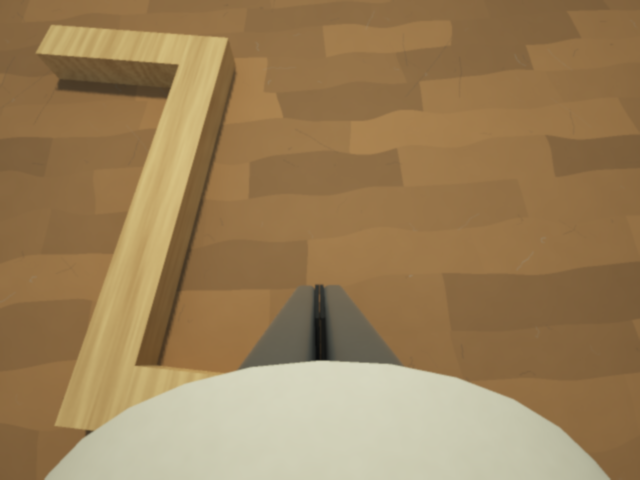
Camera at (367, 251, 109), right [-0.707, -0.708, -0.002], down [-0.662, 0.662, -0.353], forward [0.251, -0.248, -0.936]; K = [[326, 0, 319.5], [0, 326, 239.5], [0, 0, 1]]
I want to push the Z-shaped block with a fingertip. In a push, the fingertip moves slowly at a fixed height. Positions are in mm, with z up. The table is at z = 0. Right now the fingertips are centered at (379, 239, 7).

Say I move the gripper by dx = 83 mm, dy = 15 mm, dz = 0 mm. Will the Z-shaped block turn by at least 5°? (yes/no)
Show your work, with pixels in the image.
The push goes from (319, 306) to (129, 171).
In the image, it goes mostly left.
The center of mass is at (169, 197).
The push's line passes through the center of mass.
Pushing left, through the center of mass, slides it with almost no turn.
Answer: no

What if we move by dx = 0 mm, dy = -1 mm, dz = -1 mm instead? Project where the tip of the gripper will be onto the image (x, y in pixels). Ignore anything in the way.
(321, 304)

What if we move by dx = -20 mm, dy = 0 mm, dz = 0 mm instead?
(366, 353)
